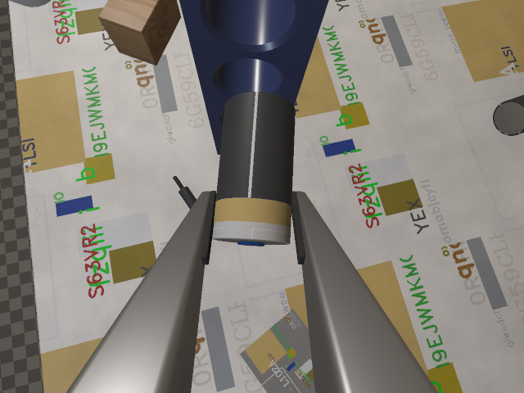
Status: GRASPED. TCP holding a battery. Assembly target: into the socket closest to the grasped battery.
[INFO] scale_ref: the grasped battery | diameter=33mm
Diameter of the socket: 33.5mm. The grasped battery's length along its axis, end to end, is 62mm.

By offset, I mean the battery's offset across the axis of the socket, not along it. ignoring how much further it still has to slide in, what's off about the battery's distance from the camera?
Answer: it's too close

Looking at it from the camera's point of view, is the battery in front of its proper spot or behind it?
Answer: front

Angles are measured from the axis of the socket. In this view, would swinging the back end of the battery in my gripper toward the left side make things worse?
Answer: Yes

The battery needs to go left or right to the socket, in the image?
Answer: Left

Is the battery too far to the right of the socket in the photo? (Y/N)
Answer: Y

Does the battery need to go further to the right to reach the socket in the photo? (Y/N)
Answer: N
